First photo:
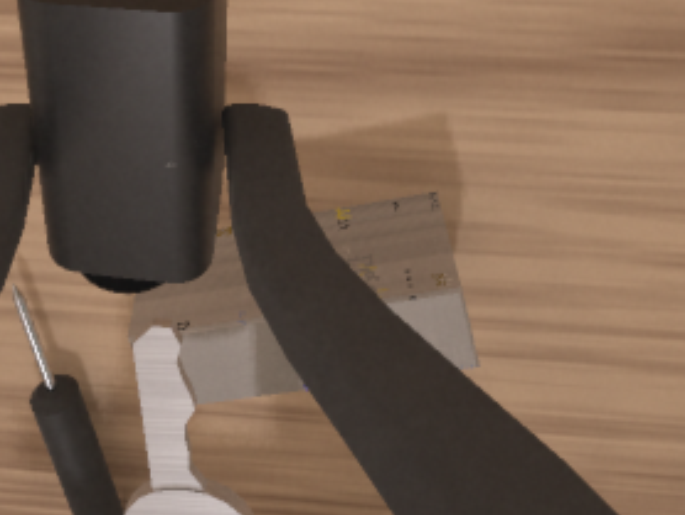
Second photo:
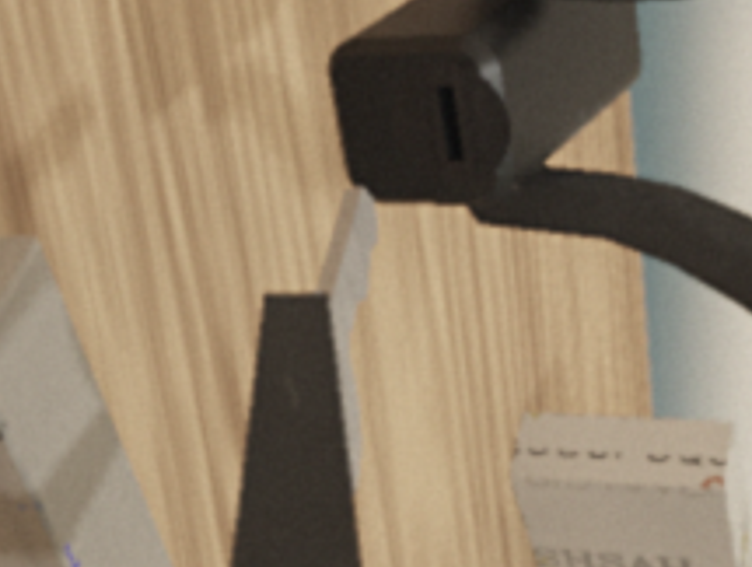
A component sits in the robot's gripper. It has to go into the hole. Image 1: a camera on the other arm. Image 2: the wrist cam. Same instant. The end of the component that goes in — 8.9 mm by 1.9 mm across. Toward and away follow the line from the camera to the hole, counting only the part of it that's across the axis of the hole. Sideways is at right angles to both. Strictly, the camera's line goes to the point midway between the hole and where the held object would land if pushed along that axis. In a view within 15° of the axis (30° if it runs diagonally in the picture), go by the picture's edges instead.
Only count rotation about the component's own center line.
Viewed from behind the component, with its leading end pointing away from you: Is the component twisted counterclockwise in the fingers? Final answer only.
yes
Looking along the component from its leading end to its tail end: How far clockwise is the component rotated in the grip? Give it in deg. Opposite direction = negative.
13.8
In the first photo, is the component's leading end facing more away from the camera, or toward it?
toward
